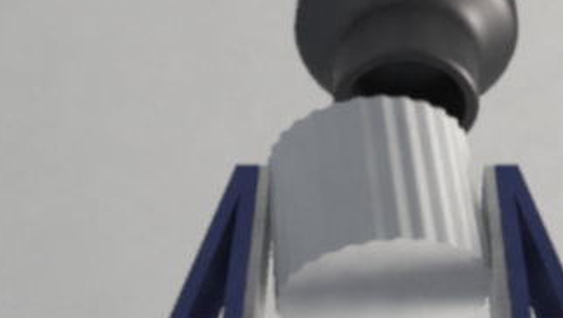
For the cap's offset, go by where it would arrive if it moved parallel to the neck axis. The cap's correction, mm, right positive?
4.6 mm
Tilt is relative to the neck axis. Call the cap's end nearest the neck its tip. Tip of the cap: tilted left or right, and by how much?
Left by 8°
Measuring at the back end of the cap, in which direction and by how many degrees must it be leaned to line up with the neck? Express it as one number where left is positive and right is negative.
+8°
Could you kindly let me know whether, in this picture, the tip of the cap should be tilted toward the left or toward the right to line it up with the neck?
The tip should be tilted toward the right.
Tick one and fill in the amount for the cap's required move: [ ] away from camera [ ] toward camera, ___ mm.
Away from camera, 1.0 mm
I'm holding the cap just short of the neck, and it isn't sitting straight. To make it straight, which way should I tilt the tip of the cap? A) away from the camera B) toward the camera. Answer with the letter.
A
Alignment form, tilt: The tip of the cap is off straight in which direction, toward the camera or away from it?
The tip is off straight by 11° toward the camera.
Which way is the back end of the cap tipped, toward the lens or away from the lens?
Away from the lens
